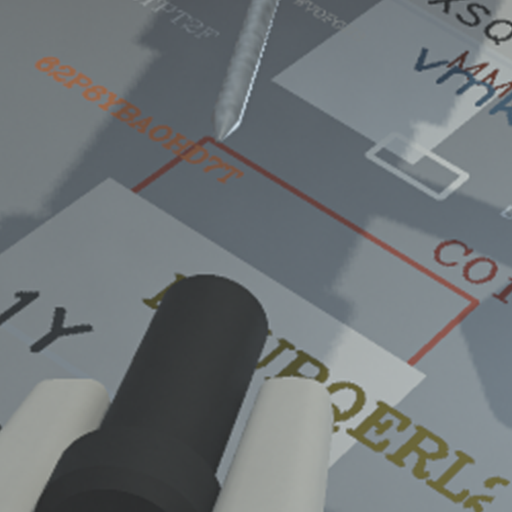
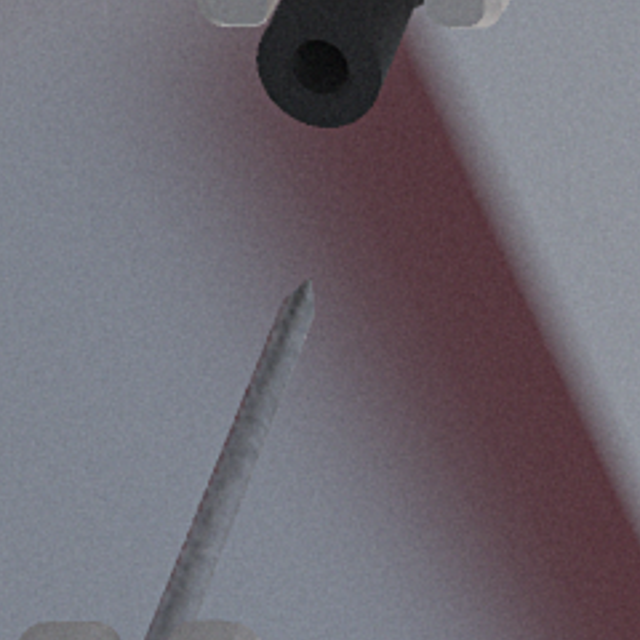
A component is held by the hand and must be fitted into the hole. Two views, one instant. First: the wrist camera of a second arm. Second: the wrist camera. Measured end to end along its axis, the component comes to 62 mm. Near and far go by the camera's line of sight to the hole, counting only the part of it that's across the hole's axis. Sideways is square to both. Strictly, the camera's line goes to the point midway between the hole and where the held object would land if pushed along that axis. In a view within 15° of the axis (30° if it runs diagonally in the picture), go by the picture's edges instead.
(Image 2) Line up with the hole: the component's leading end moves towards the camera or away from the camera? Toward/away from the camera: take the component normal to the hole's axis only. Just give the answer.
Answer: Towards

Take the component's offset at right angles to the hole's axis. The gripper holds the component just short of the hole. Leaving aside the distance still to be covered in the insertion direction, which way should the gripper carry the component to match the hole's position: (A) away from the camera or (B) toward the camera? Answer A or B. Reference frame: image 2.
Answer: B

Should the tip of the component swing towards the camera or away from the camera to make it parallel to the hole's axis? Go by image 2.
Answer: Away

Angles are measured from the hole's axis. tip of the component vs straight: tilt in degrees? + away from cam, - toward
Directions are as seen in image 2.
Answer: -5°
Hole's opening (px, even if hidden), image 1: (213, 322)
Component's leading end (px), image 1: (218, 141)
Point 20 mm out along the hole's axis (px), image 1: (263, 206)
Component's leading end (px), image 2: (309, 281)
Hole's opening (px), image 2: (319, 69)
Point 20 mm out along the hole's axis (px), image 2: (256, 204)
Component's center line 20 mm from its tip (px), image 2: (238, 459)
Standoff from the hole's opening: 10.4 mm
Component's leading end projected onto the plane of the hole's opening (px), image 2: (337, 210)
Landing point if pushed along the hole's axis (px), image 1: (188, 200)

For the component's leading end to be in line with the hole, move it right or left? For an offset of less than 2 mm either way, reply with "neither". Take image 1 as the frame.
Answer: Right

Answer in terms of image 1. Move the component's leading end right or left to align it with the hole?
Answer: Right
